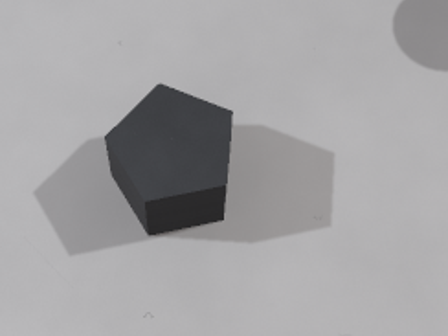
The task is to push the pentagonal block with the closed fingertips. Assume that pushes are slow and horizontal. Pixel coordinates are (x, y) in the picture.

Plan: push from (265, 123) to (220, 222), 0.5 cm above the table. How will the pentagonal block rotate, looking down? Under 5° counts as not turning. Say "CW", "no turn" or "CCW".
CW
